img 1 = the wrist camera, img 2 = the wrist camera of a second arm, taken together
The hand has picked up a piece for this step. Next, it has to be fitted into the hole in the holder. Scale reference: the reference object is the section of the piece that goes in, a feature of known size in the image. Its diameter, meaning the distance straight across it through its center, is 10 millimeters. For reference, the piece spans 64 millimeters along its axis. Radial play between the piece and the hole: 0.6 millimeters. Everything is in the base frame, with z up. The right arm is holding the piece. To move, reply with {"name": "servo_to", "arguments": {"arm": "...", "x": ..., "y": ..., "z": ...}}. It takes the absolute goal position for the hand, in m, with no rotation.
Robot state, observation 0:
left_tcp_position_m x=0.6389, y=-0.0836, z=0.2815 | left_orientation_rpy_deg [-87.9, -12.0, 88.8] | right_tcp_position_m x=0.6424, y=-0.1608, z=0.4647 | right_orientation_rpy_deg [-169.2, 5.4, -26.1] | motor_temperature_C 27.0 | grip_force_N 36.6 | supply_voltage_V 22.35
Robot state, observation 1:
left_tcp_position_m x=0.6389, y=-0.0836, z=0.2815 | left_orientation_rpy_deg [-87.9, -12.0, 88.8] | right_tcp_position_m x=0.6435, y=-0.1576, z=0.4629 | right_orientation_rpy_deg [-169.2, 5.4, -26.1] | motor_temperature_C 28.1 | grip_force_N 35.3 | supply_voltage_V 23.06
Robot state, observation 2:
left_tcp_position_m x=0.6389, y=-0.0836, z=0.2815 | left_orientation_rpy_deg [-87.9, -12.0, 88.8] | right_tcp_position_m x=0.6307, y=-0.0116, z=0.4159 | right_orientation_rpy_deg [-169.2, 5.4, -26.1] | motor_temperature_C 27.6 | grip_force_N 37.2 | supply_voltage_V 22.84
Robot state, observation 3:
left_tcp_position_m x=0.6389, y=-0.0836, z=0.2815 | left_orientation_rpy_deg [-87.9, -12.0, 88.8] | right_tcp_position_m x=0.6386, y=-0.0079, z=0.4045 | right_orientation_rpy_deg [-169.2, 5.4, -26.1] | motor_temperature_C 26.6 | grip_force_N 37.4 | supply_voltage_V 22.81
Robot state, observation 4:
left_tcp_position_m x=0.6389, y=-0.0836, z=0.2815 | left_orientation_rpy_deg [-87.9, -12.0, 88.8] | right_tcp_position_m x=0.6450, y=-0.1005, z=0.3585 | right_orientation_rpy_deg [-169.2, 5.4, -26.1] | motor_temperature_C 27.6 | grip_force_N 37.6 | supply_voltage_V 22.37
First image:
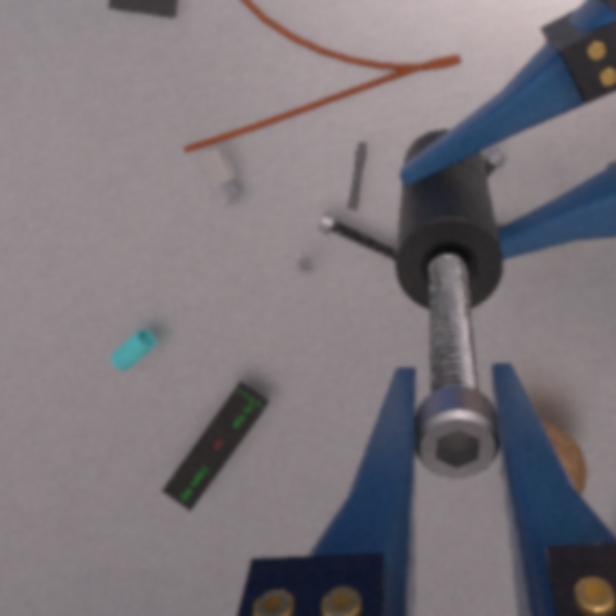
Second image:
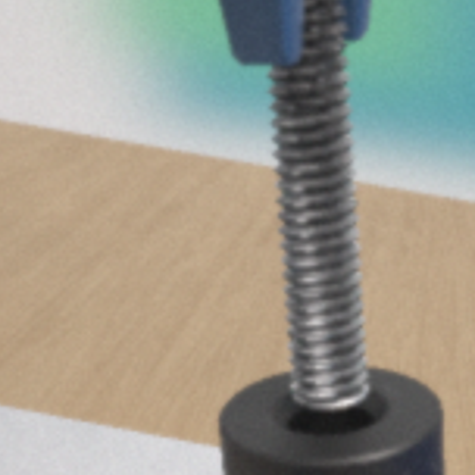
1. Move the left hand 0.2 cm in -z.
{"name": "servo_to", "arguments": {"arm": "left", "x": 0.6389, "y": -0.0836, "z": 0.2795}}
